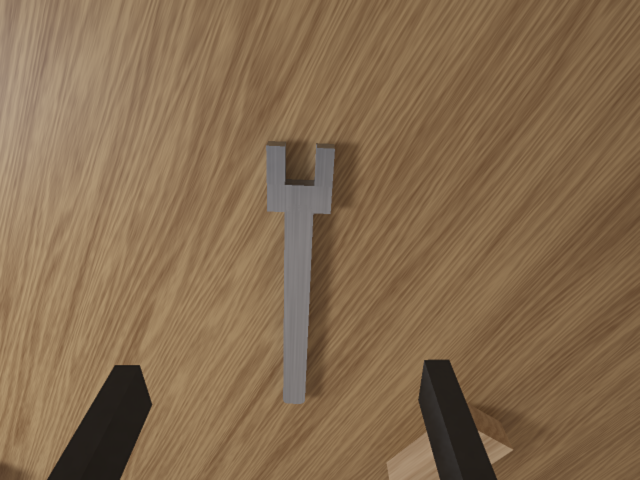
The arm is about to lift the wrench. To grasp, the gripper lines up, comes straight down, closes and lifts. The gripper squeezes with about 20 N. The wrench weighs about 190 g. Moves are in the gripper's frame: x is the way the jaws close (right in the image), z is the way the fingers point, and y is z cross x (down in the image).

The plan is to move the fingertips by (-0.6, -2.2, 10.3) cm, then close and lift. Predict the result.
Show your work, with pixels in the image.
Open fingertips: (205, 174) and (360, 172)
Their height above the table: 1.3 cm
Way in: clear.
Between the pads: nothing. They close 0.4 cm short of it.
Answer: The fingers miss it, and close on air.
